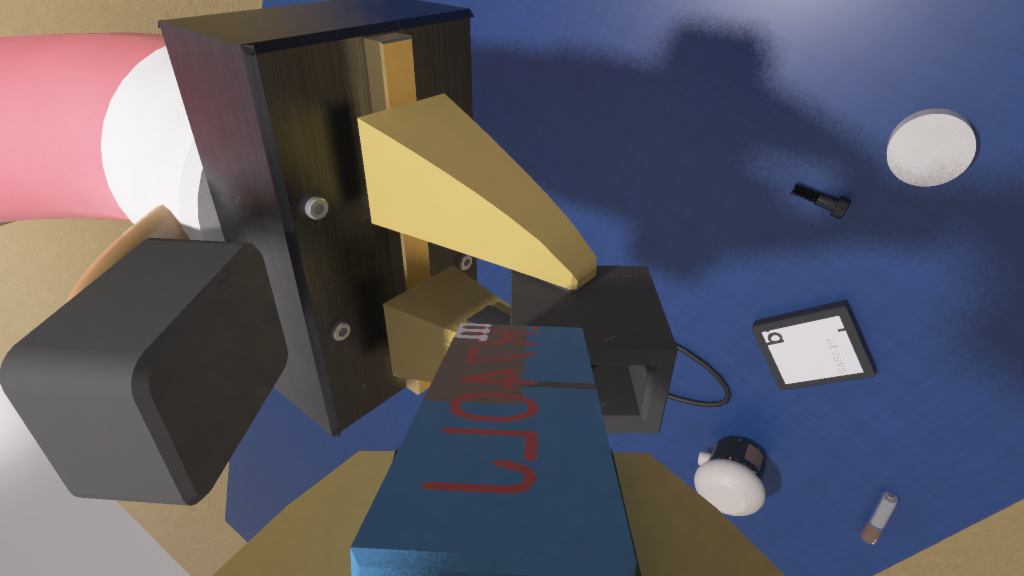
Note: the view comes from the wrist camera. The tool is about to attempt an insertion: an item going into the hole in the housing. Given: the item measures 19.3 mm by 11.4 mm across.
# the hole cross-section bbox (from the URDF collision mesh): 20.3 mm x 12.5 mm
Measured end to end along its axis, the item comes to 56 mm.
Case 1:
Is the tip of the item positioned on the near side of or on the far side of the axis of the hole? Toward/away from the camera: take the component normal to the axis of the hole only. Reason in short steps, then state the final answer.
Tip at (520, 358), hole at (589, 394)
Gap along the axis ≈ 4.2 mm
Pushed straight in, it lands at (520, 341)
Its miss has a component of 59.0 px to the near side
Scale that way ≈ 4.3 px/mm
Offset = 59.0 / 4.3 = 13.7 mm
=> near side
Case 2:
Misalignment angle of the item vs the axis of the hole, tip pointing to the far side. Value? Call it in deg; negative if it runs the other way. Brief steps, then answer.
If it were straight, the item would be seen about 41° from end-on
It's seen about 20° from end-on
Its back end leans 41 - 20 = 21° to the near side, so its tip points to the far side
=> 21
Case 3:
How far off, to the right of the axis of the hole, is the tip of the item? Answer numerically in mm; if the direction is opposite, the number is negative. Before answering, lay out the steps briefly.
Tip at (520, 358), hole at (589, 394)
Gap along the axis ≈ 4.2 mm
Pushed straight in, it lands at (520, 341)
Its miss has a component of 64.5 px left
Scale that way ≈ 5.76 px/mm
Offset = 64.5 / 5.76 = 11.2 mm
=> -11.2
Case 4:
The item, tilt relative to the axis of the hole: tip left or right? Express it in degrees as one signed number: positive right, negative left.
1
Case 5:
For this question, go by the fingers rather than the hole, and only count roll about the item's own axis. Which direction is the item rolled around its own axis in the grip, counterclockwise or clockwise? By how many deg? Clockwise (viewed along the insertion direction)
clockwise, 1°
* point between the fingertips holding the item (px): (504, 472)
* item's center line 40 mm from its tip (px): (504, 501)
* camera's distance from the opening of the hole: 10.7 cm
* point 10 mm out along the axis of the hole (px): (596, 437)
